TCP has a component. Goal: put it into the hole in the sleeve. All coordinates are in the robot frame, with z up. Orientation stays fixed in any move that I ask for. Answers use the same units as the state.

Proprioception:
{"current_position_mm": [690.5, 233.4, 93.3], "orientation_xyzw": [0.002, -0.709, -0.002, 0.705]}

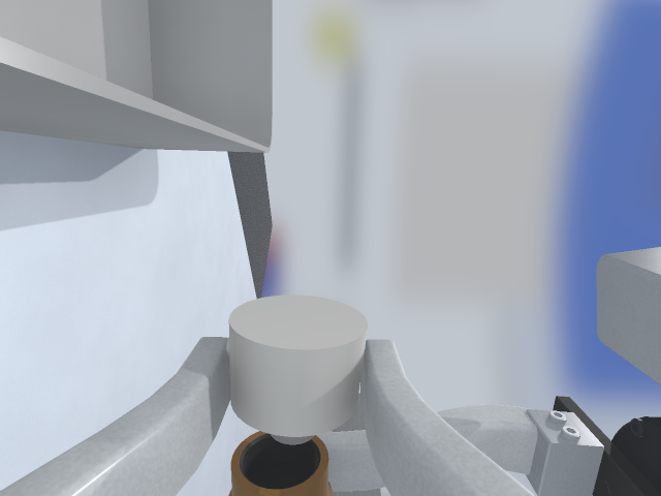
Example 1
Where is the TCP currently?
[690.5, 233.4, 93.3]
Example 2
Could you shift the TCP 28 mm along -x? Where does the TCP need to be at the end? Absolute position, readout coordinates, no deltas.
[662.5, 233.4, 93.3]
